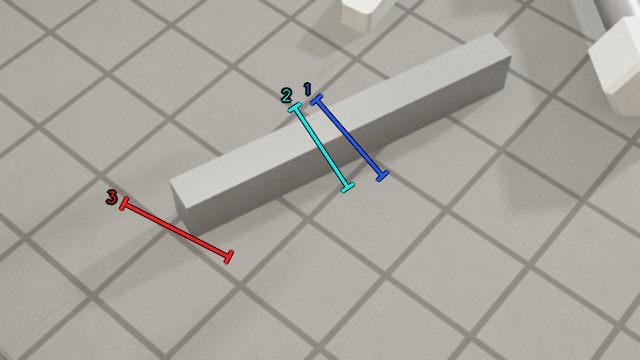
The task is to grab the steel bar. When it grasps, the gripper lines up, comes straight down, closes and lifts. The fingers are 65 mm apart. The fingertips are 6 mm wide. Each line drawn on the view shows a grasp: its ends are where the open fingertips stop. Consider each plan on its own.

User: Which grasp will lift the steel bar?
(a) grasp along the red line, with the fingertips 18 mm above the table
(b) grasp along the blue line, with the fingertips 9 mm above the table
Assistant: (b)

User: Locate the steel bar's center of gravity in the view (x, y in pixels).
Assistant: (348, 131)
